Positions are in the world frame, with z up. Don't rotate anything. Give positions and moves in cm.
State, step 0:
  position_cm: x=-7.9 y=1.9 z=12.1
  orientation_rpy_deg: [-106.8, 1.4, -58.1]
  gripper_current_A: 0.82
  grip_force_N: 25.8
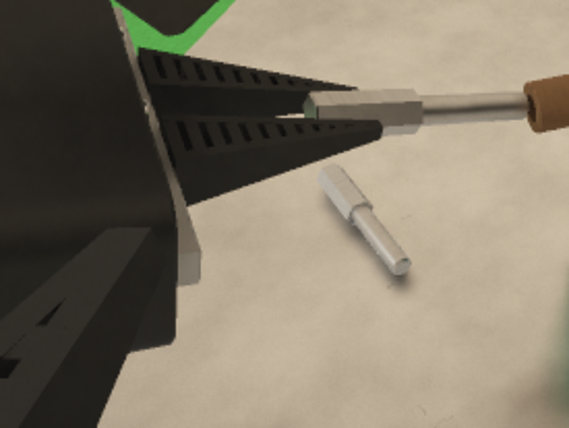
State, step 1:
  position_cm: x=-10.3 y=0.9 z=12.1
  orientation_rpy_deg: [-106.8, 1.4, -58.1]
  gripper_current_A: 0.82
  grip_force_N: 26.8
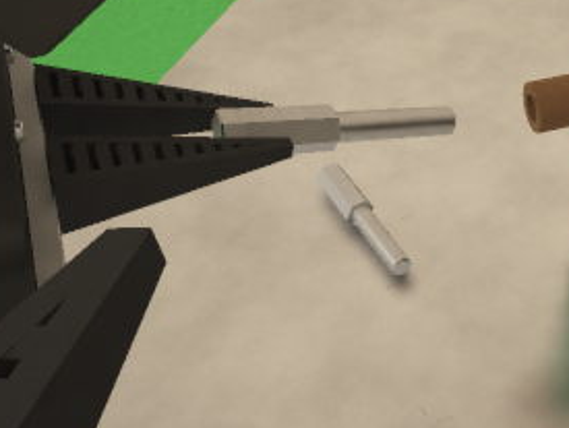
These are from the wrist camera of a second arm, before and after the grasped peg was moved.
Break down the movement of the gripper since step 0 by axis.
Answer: x=-2.4 y=-1.0 z=0.0
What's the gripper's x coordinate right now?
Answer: -10.3 cm
